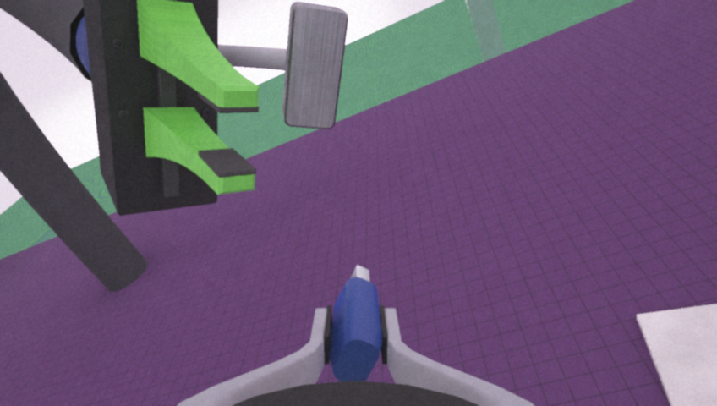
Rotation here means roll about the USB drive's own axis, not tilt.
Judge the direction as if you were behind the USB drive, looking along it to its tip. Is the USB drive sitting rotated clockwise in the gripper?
Yes
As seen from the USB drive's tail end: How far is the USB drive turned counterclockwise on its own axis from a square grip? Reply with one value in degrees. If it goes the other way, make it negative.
-26
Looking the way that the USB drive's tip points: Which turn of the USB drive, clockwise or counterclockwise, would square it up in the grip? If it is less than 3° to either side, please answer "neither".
Counterclockwise
